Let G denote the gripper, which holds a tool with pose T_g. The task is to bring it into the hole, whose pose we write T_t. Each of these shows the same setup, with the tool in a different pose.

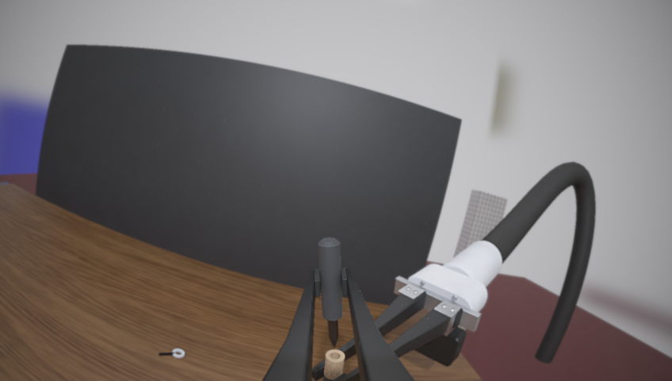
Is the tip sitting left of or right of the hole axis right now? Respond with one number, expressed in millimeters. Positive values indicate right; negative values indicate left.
-1.2
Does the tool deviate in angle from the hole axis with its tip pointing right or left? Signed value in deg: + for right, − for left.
7
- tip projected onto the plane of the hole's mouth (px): (333, 355)
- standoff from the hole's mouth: 6.9 mm

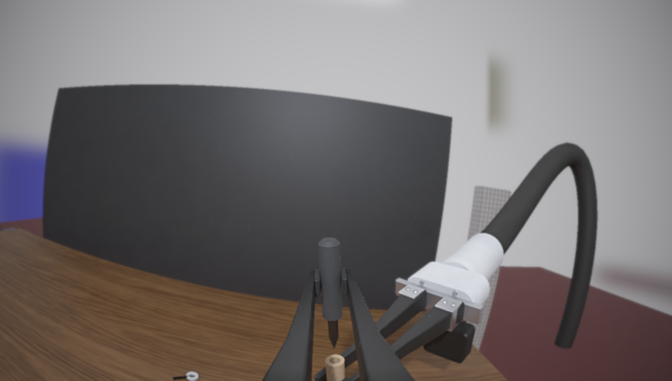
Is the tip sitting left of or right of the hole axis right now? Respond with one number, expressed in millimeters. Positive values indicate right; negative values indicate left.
0.0
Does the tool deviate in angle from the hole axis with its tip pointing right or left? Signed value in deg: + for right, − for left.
0
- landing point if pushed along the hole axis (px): (334, 360)
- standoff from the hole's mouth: 10.4 mm

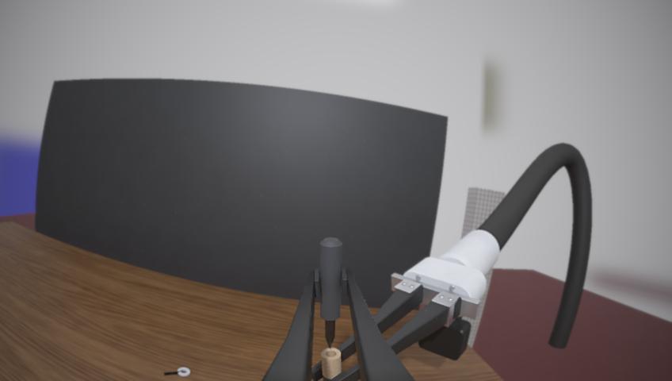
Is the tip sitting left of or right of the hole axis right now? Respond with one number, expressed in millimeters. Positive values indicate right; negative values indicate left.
-0.6
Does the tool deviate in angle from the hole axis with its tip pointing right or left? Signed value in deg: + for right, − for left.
-2
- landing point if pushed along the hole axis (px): (330, 352)
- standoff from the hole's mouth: 3.5 mm
